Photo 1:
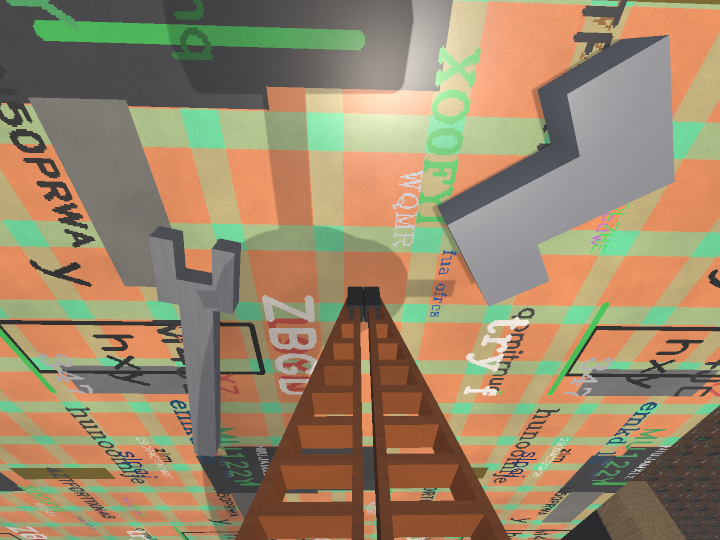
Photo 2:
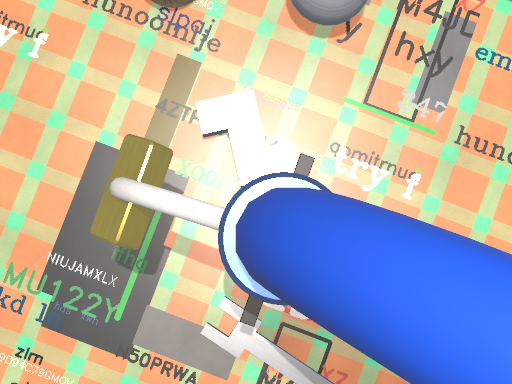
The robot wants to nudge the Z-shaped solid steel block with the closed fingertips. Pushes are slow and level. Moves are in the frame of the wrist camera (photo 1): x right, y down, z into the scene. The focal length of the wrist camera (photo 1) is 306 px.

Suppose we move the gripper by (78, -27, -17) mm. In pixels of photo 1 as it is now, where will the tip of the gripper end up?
(550, 232)

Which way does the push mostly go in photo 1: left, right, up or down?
right

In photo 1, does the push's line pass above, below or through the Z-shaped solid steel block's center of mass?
Below it

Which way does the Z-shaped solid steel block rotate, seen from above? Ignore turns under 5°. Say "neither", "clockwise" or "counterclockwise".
counterclockwise

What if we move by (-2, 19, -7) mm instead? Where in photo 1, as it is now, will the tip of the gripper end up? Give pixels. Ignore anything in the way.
(358, 338)
